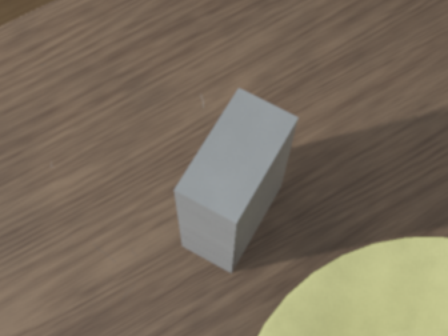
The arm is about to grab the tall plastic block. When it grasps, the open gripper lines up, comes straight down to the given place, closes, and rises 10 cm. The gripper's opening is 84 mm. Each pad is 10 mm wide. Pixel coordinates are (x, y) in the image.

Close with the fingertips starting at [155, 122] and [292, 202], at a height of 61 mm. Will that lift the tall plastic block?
Yes
